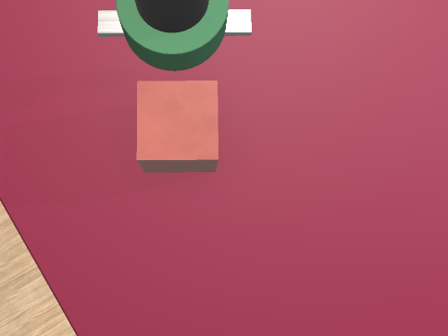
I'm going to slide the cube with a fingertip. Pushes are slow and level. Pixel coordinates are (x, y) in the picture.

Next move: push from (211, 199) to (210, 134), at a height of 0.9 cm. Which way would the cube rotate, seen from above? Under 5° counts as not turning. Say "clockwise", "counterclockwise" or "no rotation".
counterclockwise
